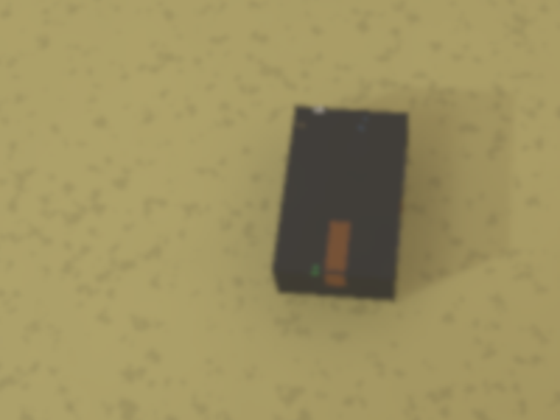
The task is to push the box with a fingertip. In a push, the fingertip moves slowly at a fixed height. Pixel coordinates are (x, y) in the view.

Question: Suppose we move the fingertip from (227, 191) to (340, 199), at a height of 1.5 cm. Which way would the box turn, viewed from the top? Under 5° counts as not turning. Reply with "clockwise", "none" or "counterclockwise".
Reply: none

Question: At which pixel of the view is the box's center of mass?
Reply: (343, 201)

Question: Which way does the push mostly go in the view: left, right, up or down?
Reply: right
